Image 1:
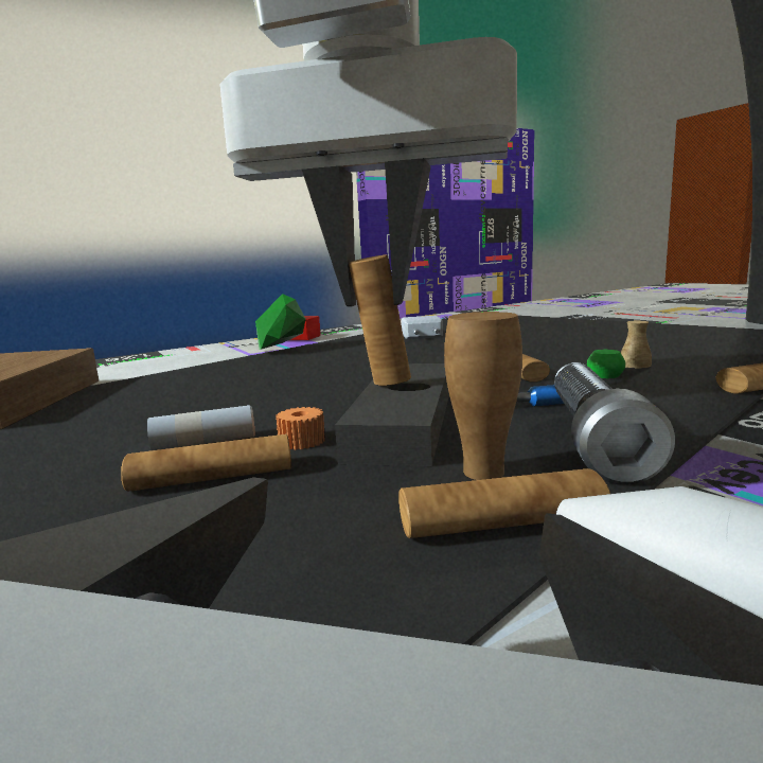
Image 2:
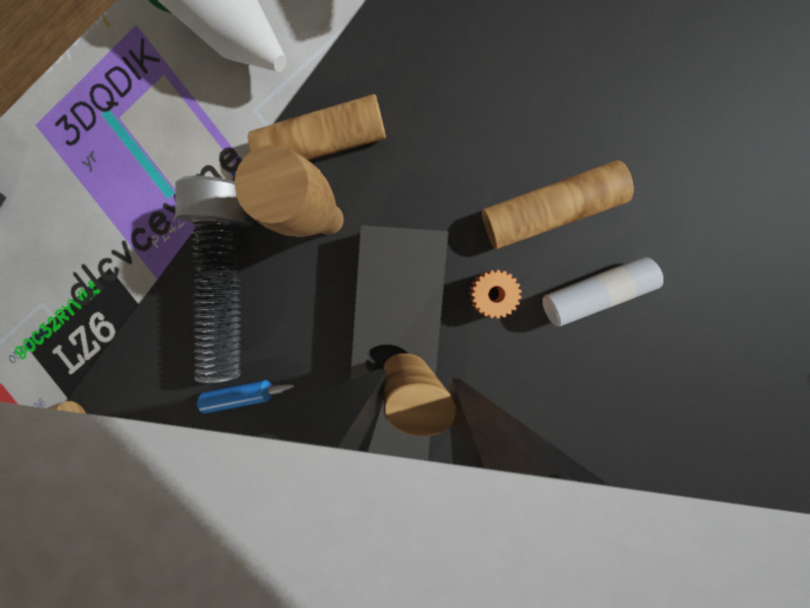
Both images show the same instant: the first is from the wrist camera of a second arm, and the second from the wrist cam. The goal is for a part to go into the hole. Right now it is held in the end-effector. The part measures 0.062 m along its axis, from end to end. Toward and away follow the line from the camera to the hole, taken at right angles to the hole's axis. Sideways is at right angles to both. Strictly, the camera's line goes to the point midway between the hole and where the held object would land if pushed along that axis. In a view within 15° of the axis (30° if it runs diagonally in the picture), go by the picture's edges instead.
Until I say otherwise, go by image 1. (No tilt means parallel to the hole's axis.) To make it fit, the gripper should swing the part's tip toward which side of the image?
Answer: Left

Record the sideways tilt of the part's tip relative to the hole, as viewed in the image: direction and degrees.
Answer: Right, 8°

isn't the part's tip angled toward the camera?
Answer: no

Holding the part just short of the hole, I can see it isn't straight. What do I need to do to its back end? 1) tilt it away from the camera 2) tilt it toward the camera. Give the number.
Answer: 1

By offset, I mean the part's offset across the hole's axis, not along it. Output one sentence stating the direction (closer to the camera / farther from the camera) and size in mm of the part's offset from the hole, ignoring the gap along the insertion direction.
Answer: The part is 2.8 mm farther from the camera.

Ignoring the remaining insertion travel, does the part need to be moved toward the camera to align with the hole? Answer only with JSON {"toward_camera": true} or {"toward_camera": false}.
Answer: {"toward_camera": true}
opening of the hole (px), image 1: (408, 386)
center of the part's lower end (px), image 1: (392, 380)
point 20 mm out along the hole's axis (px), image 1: (407, 347)
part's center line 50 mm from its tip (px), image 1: (372, 283)
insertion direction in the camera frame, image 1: [0.05, 0.97, 0.24]
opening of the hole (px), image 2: (388, 361)
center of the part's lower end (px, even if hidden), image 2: (405, 368)
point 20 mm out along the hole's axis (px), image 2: (381, 374)
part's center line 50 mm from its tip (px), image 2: (416, 398)
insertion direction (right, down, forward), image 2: [0.07, -0.07, 0.99]
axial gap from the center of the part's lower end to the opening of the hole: 2.8 mm
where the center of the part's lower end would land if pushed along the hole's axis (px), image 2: (406, 366)
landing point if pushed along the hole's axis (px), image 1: (392, 386)

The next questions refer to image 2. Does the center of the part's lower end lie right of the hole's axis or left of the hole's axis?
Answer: right

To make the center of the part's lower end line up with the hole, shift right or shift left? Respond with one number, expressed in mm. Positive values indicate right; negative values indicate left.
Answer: -8.5
